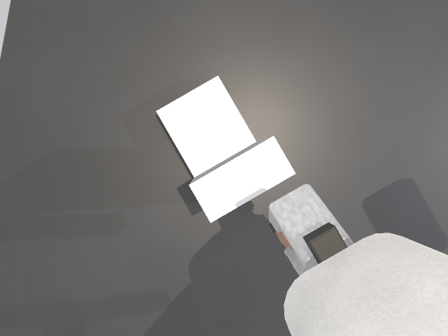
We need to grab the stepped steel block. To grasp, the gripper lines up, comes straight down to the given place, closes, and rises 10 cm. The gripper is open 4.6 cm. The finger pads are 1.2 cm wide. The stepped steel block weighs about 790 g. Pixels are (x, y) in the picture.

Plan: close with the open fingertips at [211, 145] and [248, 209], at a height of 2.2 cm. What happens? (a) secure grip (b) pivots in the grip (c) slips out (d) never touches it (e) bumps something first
a
